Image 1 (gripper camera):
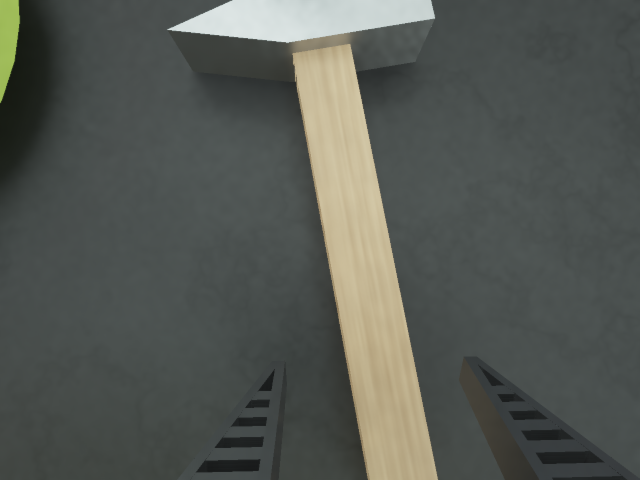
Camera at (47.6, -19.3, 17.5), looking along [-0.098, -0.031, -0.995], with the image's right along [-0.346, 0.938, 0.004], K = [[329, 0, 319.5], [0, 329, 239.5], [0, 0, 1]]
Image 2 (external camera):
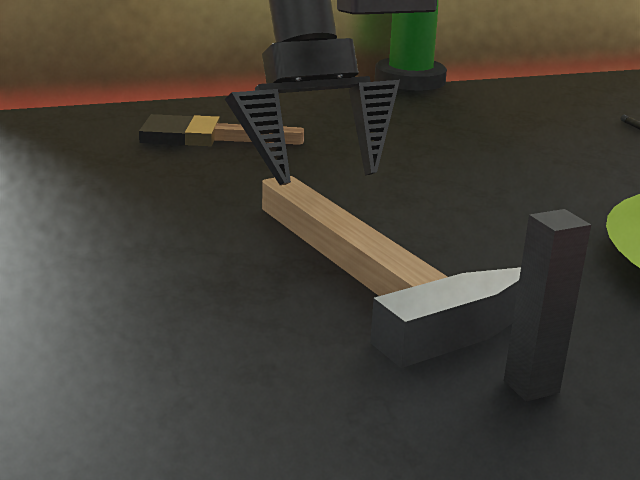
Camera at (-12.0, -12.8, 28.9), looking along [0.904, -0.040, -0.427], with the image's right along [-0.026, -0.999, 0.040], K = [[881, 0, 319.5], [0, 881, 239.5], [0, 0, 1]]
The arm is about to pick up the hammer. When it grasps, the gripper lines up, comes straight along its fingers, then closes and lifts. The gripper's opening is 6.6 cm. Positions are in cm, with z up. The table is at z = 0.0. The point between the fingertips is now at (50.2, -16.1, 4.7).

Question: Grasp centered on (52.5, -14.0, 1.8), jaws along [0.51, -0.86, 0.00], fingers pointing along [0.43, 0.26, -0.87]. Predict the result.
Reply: It swings in the fingers, since they grip too far from its center of mass.
